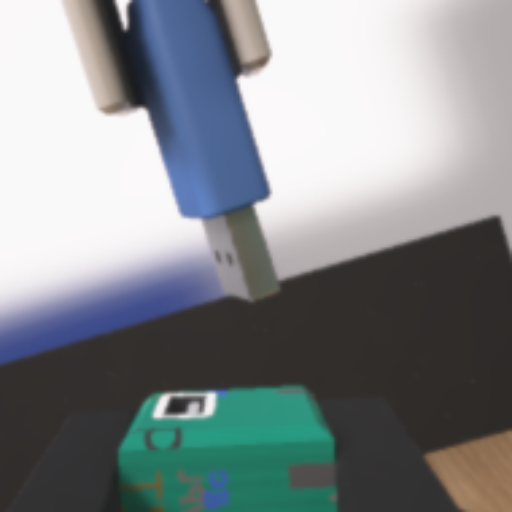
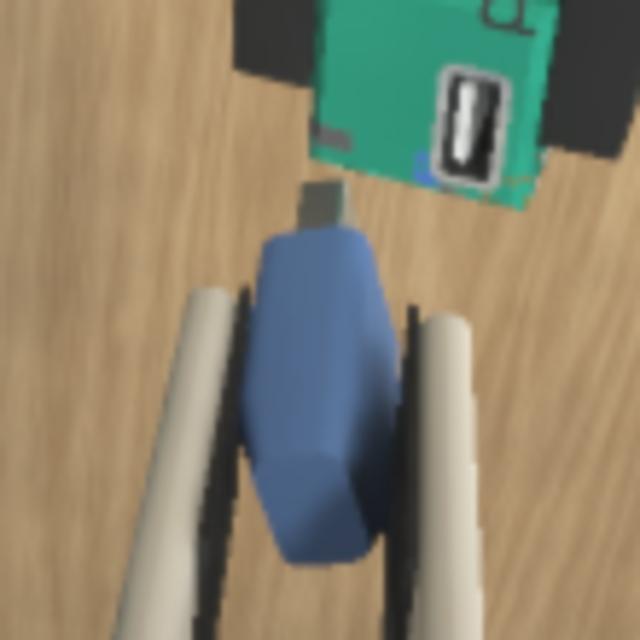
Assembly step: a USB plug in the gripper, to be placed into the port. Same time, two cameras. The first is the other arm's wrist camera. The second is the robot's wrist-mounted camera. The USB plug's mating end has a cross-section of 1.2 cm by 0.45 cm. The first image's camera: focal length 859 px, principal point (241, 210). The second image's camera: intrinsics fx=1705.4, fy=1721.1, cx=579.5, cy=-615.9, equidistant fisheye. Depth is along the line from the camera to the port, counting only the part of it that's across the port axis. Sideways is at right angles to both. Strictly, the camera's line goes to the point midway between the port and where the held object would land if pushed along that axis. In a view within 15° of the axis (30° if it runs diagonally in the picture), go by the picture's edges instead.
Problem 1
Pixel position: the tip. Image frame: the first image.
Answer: (251, 291)
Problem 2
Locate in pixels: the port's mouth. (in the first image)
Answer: (185, 405)
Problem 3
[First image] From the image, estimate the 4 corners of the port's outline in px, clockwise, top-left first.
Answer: (169, 396), (207, 394), (204, 414), (161, 417)
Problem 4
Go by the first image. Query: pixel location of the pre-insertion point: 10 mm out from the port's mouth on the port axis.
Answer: (181, 327)
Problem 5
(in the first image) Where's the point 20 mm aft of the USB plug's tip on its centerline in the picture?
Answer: (207, 151)
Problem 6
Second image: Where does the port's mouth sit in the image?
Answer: (470, 128)
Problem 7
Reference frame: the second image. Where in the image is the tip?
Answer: (337, 230)
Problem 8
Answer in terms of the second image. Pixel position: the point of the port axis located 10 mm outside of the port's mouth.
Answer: (445, 184)
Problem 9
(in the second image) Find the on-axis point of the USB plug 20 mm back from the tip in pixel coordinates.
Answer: (325, 349)
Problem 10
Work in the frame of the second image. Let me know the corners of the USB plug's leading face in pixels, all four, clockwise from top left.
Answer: (299, 182), (345, 175), (373, 277), (328, 283)
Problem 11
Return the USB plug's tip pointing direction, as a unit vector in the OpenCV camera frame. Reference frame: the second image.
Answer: [-0.08, -0.07, 0.99]
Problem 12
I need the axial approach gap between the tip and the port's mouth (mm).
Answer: 14
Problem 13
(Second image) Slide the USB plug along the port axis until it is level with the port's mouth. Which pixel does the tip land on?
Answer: (377, 154)
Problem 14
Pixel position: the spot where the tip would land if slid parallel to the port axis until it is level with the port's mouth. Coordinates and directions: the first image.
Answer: (256, 392)
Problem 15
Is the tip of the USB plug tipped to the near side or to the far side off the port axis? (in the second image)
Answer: Far side
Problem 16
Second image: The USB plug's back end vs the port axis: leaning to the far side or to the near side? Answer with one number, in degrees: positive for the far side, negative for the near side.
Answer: -11.0
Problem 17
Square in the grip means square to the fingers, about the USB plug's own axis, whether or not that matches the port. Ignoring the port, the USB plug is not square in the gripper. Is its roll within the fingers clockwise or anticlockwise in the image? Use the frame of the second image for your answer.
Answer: Anticlockwise
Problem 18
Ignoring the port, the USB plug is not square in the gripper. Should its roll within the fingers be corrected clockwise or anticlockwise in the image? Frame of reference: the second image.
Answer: Clockwise
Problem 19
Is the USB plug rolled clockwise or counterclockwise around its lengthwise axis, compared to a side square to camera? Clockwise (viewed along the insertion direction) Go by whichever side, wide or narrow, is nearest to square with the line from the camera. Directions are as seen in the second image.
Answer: Counterclockwise
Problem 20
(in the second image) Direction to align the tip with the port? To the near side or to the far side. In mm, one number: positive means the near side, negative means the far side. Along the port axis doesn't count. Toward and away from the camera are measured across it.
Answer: 8
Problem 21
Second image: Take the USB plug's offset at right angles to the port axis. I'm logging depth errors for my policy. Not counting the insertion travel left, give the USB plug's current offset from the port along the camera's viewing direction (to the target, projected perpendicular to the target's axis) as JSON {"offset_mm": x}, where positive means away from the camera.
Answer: {"offset_mm": 8}
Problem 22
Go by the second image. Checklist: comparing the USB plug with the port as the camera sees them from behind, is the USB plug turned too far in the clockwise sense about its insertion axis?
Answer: No
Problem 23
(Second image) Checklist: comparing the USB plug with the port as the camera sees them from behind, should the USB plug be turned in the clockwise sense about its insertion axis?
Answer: Yes
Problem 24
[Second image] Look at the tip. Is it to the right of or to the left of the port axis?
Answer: Left
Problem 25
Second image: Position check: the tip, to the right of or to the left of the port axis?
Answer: Left
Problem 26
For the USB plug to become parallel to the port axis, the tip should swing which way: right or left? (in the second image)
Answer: Right
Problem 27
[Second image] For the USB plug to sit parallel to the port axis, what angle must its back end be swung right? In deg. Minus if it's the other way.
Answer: -11.8
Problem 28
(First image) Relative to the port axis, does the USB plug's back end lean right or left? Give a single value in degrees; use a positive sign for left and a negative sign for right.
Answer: 14.5
